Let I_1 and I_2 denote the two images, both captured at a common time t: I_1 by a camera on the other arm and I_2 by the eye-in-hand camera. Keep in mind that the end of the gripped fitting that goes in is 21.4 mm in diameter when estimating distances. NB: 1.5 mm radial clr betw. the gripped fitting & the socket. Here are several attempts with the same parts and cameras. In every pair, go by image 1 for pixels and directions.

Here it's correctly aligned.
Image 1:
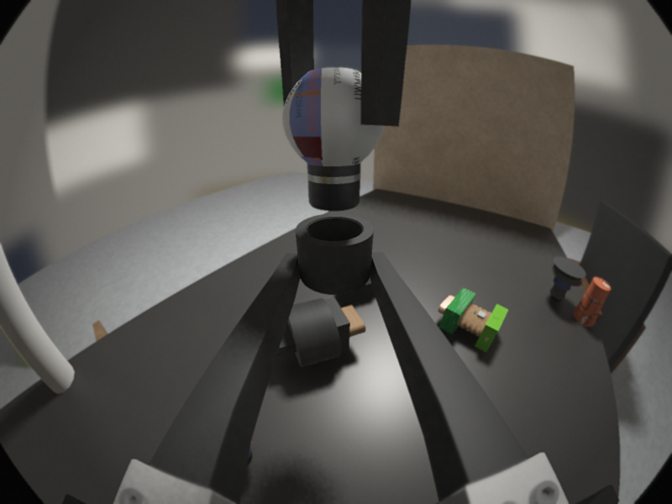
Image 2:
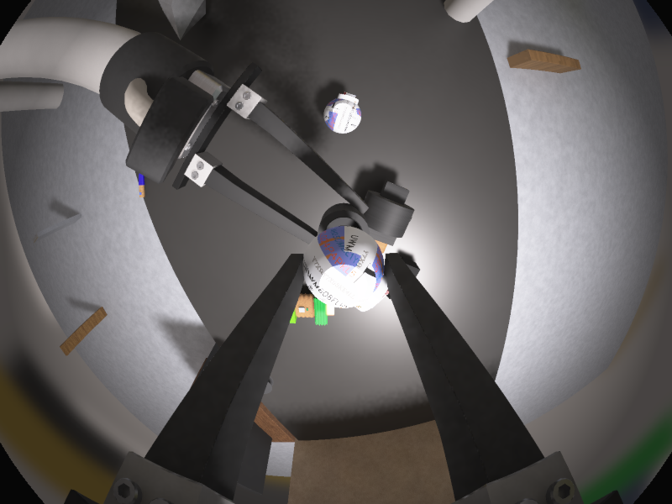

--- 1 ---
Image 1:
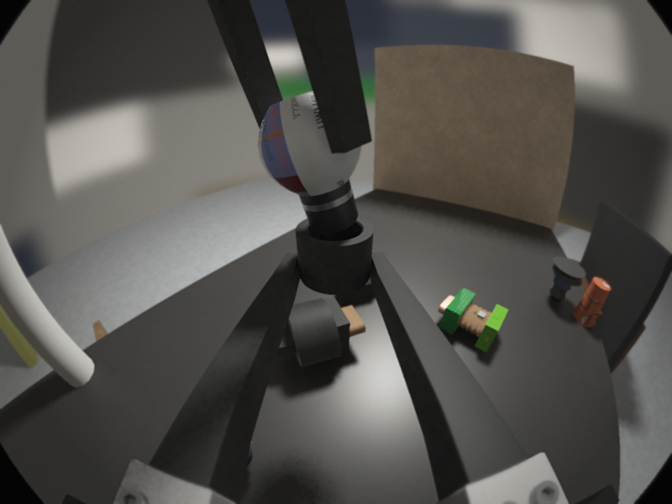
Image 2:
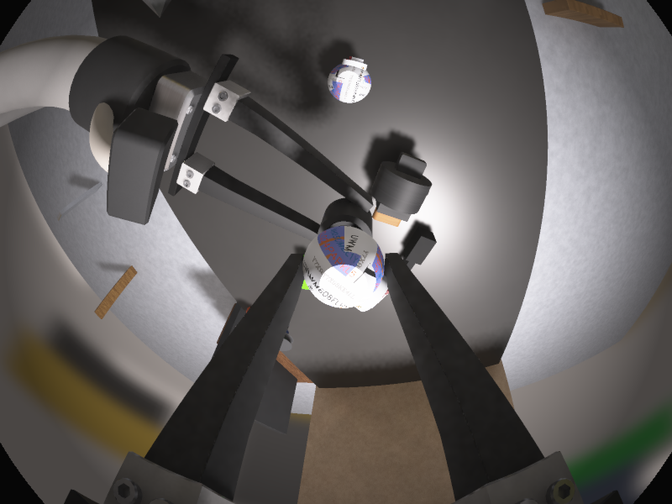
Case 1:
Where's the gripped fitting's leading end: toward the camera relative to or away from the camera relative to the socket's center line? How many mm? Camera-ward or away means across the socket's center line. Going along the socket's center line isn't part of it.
0 mm
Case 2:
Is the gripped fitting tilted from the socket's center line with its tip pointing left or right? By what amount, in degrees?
right, 15°
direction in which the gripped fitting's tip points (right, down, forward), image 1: [0.26, 0.80, 0.54]

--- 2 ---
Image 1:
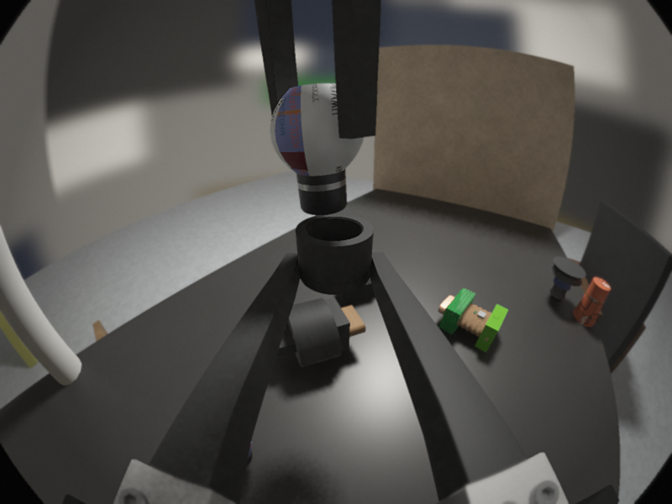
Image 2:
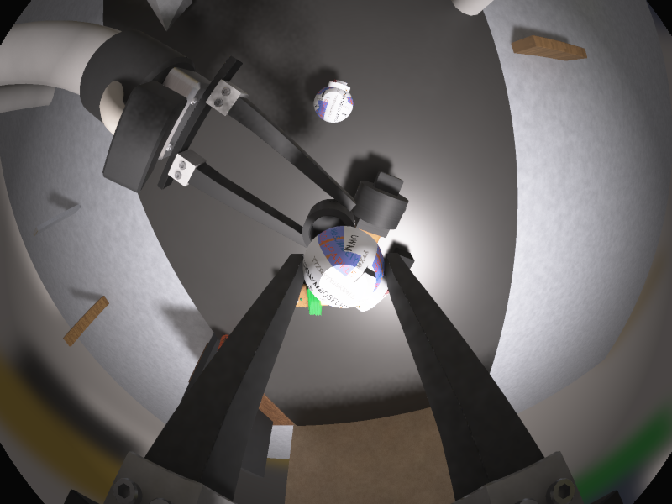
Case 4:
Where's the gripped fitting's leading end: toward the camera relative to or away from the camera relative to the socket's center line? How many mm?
away, 8 mm
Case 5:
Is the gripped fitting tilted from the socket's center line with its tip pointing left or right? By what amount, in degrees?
right, 3°
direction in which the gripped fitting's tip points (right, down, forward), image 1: [0.06, 0.86, 0.51]

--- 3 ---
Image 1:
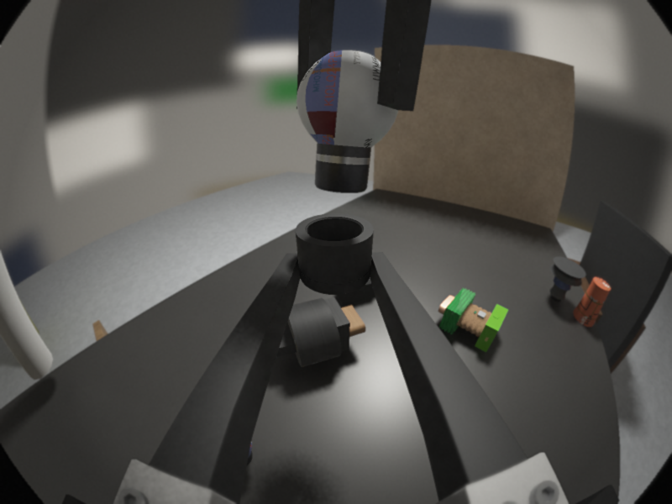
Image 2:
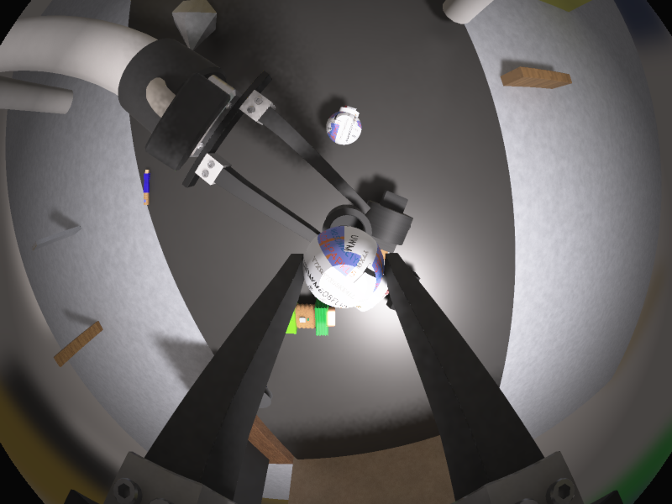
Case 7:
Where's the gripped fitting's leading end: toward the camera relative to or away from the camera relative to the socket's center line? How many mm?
toward, 1 mm
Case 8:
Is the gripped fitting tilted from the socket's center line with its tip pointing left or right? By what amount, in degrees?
left, 4°
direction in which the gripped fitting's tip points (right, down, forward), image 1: [-0.08, 0.90, 0.42]

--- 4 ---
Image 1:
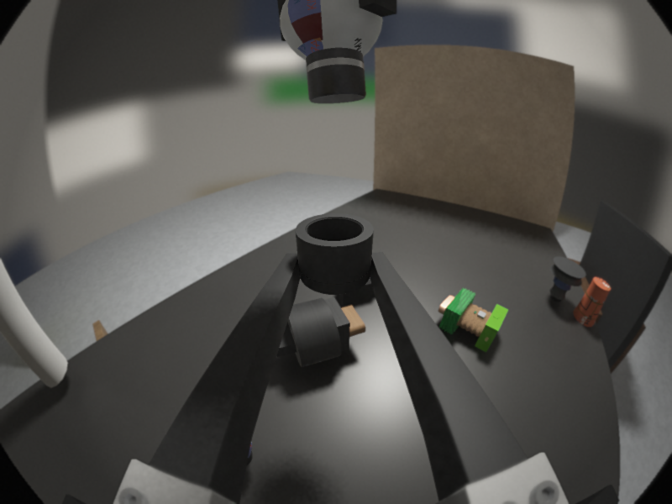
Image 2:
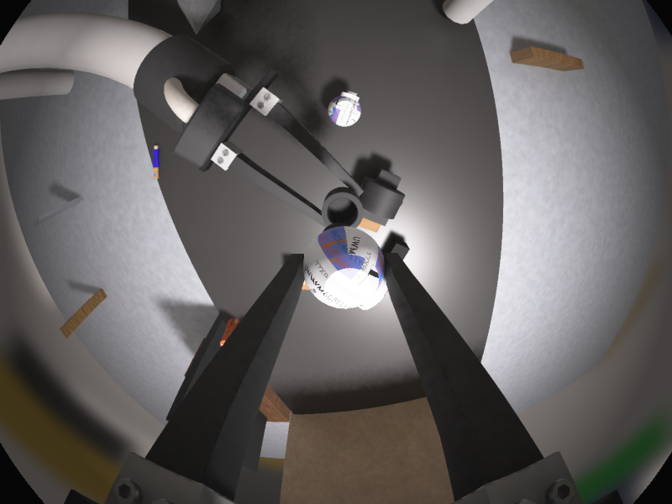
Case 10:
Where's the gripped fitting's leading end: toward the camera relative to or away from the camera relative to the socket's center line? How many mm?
toward, 2 mm
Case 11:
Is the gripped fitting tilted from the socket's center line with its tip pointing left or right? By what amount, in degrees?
right, 4°
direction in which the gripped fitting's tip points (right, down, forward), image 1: [0.07, 0.91, 0.41]
